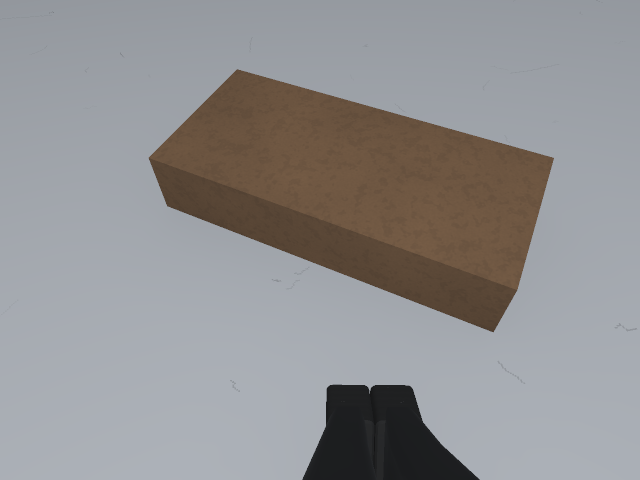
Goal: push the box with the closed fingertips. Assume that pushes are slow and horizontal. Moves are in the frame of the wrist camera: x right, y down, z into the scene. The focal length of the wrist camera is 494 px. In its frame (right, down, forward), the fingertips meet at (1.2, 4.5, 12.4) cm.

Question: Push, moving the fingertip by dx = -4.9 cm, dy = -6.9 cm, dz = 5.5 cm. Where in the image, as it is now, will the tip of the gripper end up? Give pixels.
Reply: (218, 171)

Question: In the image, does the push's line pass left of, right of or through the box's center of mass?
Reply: Left of it

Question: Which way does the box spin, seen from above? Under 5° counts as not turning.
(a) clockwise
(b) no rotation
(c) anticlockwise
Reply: a

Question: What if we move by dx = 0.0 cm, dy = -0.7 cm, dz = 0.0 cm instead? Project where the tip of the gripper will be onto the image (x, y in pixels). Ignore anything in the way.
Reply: (368, 390)

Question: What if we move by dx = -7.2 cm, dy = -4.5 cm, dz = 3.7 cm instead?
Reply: (135, 237)

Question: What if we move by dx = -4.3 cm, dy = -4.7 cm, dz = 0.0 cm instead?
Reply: (197, 229)

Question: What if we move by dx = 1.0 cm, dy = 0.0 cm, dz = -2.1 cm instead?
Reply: (426, 452)
